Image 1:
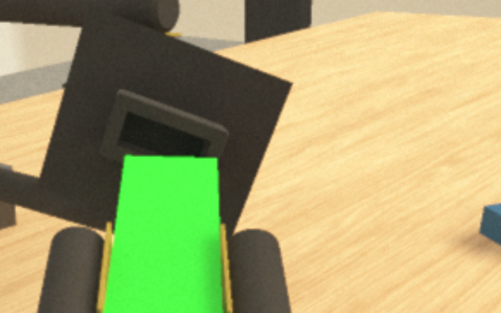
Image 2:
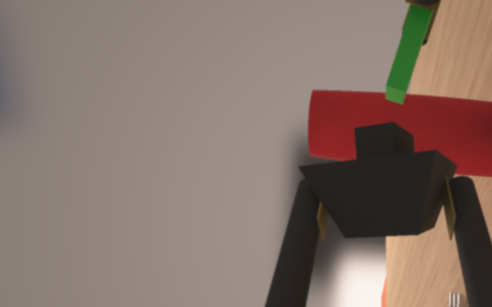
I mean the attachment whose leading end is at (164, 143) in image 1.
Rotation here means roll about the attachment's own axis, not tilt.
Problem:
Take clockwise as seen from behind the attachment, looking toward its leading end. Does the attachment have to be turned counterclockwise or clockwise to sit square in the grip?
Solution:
Clockwise

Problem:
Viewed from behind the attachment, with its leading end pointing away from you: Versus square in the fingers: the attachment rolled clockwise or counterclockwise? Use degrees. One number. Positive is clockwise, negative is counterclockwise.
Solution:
-18

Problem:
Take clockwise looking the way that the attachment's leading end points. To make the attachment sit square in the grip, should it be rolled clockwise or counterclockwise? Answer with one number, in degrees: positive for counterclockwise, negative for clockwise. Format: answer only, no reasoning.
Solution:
-18

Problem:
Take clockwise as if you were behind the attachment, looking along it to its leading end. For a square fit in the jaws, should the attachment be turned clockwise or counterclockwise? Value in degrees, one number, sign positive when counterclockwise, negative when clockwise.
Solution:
-18
